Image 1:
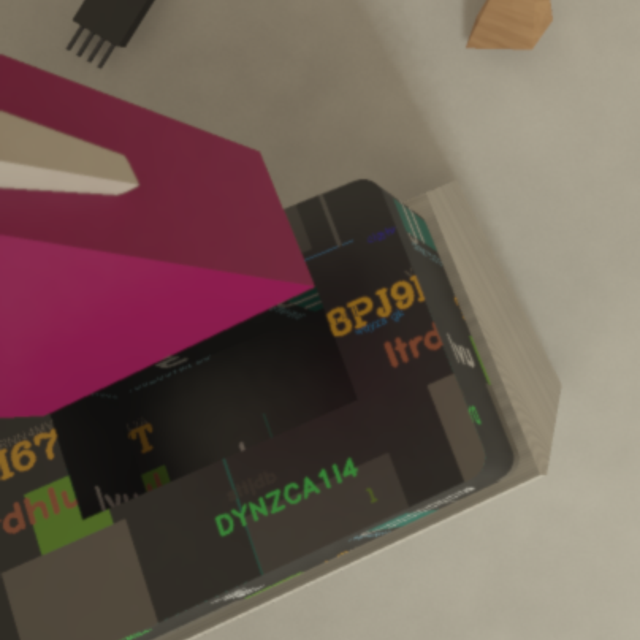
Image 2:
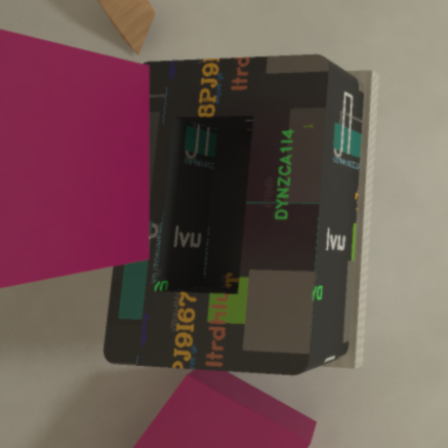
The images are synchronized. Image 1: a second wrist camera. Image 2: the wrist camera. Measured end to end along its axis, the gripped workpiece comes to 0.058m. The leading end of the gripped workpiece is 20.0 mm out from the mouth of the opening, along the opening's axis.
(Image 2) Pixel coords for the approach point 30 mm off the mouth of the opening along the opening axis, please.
(117, 192)
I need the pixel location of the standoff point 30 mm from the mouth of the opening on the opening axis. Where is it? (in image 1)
(82, 377)
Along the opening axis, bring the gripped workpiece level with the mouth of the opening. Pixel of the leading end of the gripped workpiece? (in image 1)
(223, 303)
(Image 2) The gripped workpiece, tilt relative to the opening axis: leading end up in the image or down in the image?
Up
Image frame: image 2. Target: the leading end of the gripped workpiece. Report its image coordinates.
(105, 162)
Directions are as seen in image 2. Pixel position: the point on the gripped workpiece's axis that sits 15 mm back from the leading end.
(53, 161)
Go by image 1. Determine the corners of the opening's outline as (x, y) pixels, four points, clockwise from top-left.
(41, 386), (311, 274), (358, 399), (82, 520)
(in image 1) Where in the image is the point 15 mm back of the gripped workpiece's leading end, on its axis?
(79, 272)
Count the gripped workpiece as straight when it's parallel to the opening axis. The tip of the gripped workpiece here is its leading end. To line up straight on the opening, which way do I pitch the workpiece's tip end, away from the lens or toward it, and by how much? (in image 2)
Toward the lens, 4°
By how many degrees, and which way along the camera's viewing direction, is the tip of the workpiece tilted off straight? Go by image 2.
4° away from the camera
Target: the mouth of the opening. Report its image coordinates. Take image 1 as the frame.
(200, 393)
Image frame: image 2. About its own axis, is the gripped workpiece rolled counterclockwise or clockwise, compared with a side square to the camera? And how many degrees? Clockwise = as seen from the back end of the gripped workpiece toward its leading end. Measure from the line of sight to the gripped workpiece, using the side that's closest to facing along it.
1° counterclockwise
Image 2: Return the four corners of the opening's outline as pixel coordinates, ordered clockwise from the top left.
(173, 117), (253, 115), (238, 294), (154, 291)
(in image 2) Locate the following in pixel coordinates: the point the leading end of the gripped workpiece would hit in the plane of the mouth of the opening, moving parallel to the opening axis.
(163, 172)
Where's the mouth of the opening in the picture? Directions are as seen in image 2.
(204, 202)
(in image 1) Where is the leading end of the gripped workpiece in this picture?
(154, 282)
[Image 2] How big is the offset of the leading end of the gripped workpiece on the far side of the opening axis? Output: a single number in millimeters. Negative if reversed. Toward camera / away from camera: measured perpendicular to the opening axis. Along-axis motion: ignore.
+17
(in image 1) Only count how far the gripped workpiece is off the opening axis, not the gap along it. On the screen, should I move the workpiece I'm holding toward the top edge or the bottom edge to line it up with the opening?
bottom
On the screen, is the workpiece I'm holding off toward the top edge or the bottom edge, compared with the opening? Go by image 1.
top
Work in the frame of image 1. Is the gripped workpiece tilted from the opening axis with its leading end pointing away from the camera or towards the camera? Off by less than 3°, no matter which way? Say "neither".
Towards
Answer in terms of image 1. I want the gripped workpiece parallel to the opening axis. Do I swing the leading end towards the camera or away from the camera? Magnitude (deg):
4° away
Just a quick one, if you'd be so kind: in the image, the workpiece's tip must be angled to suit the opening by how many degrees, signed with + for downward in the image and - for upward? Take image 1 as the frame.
+7°
